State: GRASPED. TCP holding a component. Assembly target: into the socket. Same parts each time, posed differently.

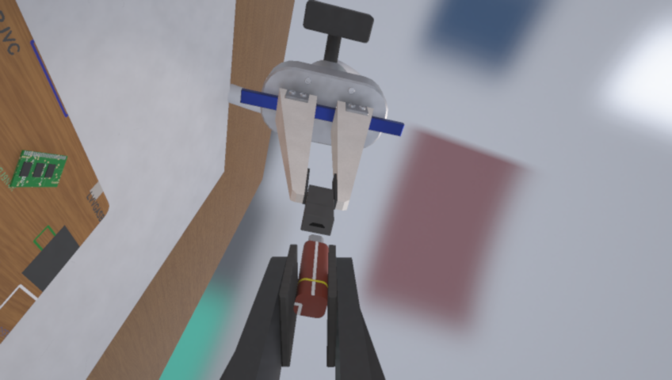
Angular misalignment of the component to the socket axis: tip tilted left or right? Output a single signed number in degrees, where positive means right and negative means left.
0

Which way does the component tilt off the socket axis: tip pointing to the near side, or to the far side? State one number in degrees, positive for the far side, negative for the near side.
0

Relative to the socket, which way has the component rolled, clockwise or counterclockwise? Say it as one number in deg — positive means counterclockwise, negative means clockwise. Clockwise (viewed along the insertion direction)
0
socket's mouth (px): (317, 225)
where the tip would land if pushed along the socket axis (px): (317, 225)
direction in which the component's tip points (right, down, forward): [-0.01, -0.34, 0.94]

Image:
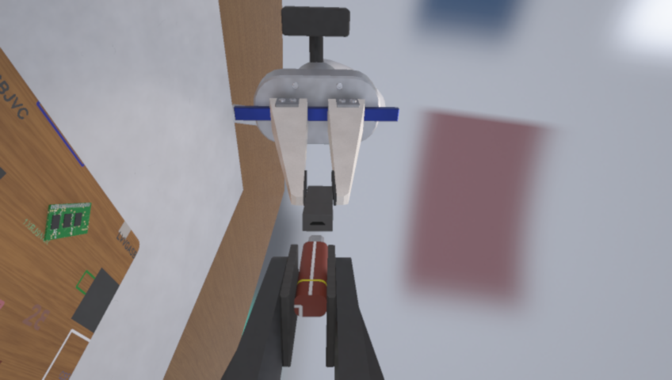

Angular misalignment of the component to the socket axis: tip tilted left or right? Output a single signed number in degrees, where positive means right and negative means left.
0

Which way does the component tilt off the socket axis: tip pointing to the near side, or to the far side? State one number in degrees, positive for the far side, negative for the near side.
0

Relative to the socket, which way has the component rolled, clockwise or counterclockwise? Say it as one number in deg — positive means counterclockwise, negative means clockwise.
0
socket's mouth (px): (317, 223)
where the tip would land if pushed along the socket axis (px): (317, 223)
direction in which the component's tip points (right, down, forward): [-0.01, -0.34, 0.94]

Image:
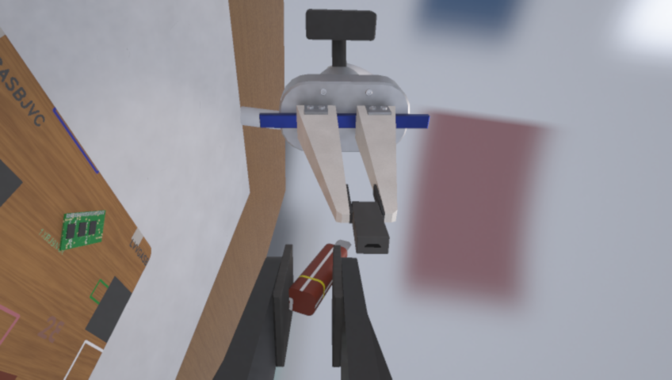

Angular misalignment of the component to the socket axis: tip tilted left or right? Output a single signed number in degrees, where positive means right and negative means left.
+19

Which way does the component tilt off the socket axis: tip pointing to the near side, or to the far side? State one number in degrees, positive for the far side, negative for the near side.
+7

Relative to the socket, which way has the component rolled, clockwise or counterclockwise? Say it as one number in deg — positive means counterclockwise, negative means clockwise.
-5
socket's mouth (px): (372, 245)
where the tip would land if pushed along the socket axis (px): (344, 240)
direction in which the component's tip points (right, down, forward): [0.32, -0.27, 0.91]

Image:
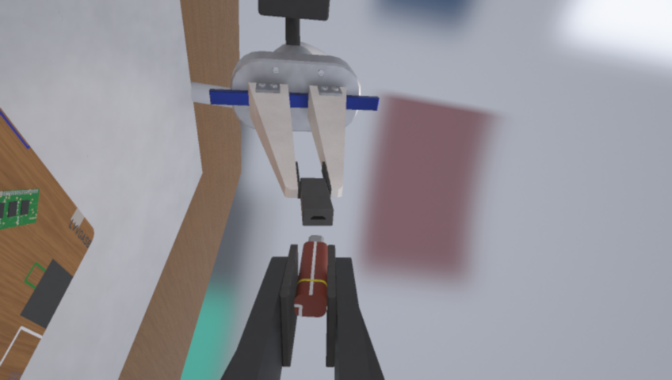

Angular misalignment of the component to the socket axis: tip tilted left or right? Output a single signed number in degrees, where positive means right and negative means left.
+6

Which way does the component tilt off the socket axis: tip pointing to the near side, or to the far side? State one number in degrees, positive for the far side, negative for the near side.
+4

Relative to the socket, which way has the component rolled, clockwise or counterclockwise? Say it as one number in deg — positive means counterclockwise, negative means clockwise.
0
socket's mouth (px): (318, 217)
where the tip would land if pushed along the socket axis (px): (314, 221)
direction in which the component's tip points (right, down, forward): [-0.01, -0.34, 0.94]

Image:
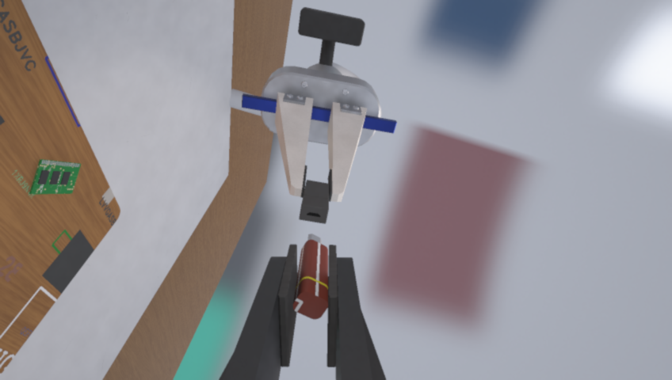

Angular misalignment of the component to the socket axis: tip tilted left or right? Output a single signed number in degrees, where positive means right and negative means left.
0

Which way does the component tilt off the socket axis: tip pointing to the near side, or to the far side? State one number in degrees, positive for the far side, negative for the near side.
0

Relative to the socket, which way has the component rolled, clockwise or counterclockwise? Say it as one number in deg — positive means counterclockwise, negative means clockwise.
-20
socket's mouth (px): (313, 214)
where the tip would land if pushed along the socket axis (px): (318, 209)
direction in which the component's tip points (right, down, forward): [-0.02, -0.33, 0.94]
